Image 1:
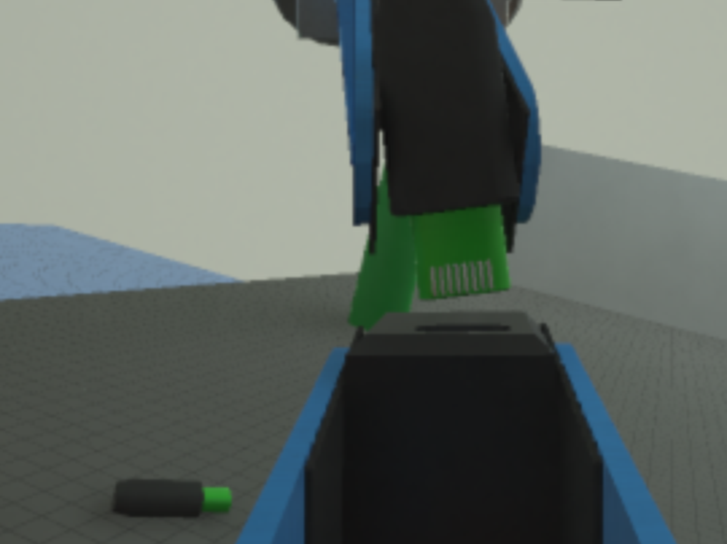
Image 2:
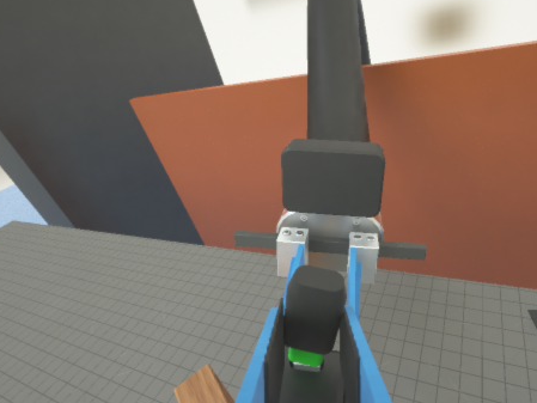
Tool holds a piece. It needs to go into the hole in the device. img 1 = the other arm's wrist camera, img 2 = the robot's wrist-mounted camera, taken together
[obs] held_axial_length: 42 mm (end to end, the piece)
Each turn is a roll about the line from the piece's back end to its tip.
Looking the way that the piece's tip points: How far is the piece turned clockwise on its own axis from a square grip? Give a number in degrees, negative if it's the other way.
12

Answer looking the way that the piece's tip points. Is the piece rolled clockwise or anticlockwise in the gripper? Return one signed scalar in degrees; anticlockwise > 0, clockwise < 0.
-12

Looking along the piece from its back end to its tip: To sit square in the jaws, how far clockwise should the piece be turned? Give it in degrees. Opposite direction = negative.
-12
